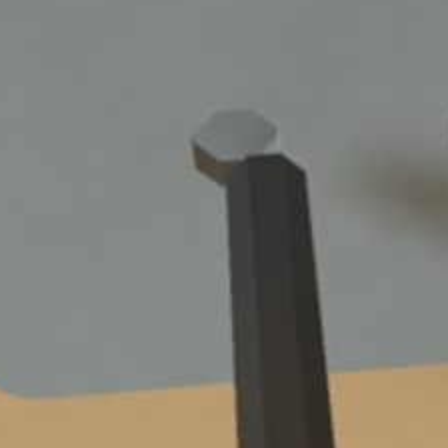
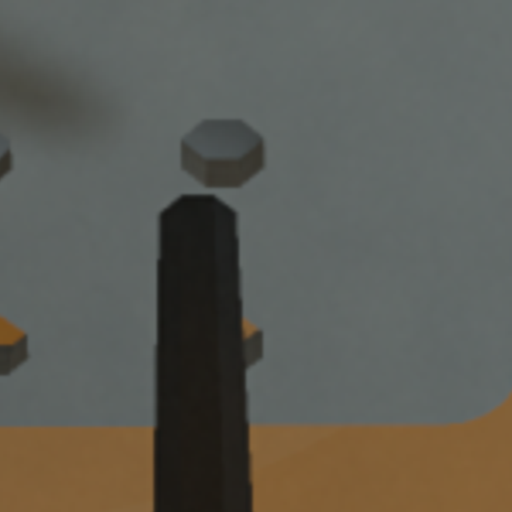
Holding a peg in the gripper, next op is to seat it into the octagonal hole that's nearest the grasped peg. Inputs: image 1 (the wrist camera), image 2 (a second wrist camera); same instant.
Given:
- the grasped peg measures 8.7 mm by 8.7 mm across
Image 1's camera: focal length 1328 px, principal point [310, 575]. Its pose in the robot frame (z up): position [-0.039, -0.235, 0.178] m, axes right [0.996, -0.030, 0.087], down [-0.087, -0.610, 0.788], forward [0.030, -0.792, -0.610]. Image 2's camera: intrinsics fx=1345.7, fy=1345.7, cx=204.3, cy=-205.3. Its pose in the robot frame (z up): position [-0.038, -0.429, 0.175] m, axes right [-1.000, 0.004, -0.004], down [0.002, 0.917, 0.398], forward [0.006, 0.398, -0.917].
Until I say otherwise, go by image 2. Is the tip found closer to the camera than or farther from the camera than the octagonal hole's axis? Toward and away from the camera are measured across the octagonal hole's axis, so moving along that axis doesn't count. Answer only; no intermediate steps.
farther
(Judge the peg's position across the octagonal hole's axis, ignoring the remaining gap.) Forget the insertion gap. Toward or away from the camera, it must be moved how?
Toward the camera
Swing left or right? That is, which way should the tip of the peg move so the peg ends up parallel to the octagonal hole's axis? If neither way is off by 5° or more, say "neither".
neither
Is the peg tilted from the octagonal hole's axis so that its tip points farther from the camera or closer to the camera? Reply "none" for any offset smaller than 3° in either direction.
none
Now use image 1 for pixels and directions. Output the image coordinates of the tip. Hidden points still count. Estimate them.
[266, 185]
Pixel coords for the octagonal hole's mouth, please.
[236, 149]
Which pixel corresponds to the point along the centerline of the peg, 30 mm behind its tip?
[280, 374]
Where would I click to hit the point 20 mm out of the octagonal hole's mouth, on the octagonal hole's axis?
[246, 261]
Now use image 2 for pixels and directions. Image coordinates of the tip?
[197, 222]
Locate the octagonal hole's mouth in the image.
[222, 153]
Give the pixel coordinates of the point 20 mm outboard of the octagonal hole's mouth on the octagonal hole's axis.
[224, 275]
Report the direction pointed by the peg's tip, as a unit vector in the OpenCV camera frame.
[-0.02, -0.41, 0.91]
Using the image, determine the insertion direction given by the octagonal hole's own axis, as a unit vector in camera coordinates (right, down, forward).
[0.00, -0.40, 0.92]
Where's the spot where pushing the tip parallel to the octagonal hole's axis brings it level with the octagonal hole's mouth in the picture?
[198, 165]
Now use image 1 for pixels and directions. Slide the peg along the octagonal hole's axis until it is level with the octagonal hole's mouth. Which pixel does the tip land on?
[260, 133]
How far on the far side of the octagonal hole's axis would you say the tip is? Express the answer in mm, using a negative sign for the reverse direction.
-2
